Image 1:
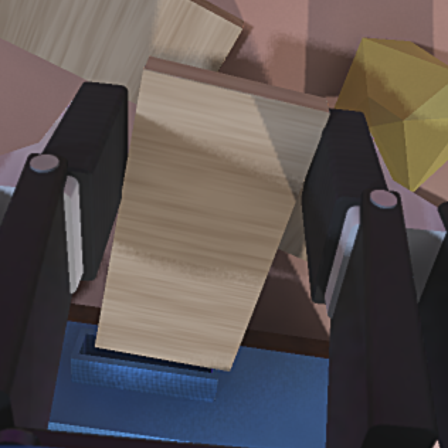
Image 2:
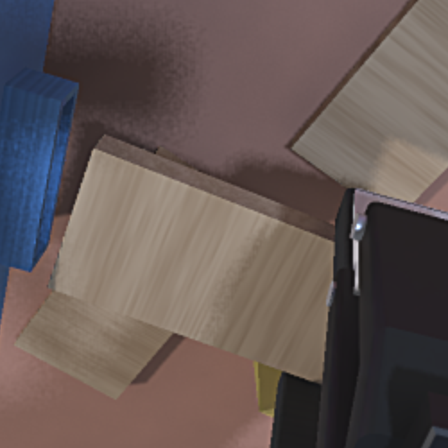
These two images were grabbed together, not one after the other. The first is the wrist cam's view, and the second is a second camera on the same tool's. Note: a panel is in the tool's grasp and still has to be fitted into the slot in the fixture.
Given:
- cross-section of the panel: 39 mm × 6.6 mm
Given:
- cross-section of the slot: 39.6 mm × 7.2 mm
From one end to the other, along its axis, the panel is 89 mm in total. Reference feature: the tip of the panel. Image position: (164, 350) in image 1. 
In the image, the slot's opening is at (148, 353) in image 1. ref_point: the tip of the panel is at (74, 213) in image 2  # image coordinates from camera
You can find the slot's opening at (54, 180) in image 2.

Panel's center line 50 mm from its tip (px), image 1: (200, 222)
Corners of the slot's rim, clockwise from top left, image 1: (85, 333), (214, 352), (212, 373), (78, 353)
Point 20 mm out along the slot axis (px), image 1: (152, 307)
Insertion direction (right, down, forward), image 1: [-0.14, 0.83, 0.53]
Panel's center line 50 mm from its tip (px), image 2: (285, 292)
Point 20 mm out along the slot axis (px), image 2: (144, 205)
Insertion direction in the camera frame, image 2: [-0.95, -0.29, -0.13]
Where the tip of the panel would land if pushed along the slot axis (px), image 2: (46, 205)
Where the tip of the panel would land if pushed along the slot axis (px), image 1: (163, 363)
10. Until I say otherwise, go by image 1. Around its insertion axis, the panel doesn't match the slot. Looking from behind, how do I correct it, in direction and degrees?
Clockwise by 2°
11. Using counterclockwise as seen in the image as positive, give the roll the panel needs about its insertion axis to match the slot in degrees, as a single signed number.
-2
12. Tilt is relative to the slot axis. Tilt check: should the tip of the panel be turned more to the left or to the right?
right
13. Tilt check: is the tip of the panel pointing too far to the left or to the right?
left
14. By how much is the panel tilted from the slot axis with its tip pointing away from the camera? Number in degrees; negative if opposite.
1
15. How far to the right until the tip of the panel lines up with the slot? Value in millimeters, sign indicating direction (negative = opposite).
-4.7
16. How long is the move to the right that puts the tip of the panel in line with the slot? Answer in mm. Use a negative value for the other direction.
-4.7
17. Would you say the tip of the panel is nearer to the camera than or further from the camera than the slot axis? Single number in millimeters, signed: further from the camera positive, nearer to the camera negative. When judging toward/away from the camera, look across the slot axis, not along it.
-3.3
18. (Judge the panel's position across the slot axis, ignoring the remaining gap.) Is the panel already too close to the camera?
Yes
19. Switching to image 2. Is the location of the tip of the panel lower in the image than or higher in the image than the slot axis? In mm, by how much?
Lower, 5.7 mm
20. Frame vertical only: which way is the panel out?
Toward the bottom
